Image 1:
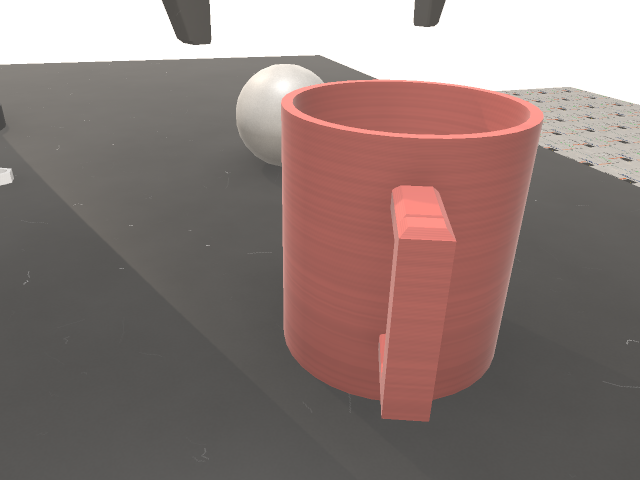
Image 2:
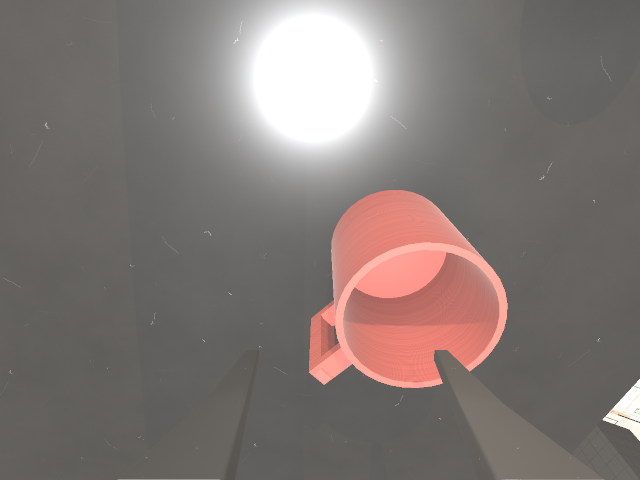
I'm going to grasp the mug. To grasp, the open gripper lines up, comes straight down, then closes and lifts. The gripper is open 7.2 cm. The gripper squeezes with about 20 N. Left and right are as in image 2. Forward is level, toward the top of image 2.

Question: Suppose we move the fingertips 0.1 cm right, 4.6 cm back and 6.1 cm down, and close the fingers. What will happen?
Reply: It slips out as the fingers close.

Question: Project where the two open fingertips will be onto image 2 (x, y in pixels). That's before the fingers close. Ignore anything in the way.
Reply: (279, 351) and (400, 351)

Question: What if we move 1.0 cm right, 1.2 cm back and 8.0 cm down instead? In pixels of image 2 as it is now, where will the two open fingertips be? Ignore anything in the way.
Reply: (296, 285) and (414, 285)

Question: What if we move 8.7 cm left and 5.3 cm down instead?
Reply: (112, 290) and (246, 289)

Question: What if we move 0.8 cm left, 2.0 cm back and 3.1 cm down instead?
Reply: (254, 346) and (397, 346)

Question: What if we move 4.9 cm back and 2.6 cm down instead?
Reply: (272, 398) and (410, 398)

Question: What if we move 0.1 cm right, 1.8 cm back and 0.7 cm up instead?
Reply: (260, 401) and (435, 401)

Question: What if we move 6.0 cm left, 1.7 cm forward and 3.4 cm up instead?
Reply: (50, 380) and (277, 380)

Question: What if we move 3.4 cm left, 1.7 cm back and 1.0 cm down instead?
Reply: (188, 370) and (348, 370)

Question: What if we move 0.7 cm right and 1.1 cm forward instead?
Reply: (276, 332) and (455, 332)
